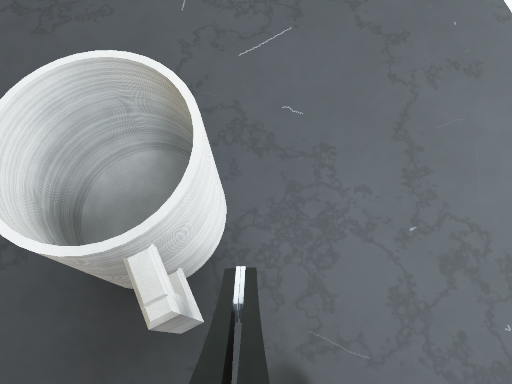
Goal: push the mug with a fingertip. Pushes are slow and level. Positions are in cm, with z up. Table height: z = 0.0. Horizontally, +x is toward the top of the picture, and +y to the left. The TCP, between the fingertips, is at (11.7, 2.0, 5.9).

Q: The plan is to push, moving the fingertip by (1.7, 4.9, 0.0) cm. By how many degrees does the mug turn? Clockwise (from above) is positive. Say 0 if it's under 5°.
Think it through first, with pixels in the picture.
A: The push goes from (241, 276) to (125, 235).
In the picture, it goes mostly left.
The center of mass is at (135, 201). Projected to the push's height, it's at (119, 183).
The push's line passes below the center of mass.
Pushing left, below the center of mass, turns it clockwise.
Answer: 24
